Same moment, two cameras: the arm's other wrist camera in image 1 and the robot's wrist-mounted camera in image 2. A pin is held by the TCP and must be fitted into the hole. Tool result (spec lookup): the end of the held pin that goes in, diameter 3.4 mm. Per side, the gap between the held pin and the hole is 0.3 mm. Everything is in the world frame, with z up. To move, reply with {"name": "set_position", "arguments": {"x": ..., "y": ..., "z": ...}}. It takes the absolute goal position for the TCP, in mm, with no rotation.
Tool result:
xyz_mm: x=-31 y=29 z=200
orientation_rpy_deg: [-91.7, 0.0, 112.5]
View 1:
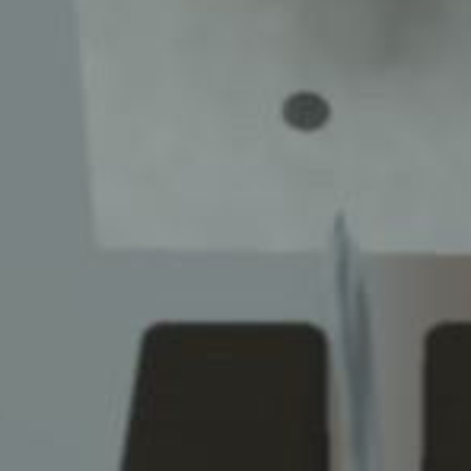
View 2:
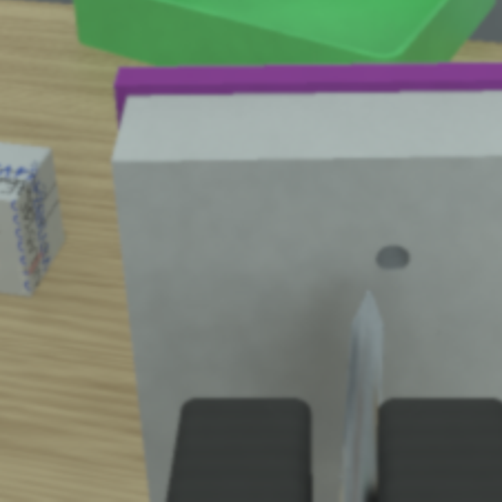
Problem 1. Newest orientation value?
[-91.7, 0.0, 112.5]
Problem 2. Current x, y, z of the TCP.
x=-31 y=29 z=200
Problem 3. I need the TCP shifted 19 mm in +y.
{"name": "set_position", "arguments": {"x": -31, "y": 48, "z": 200}}
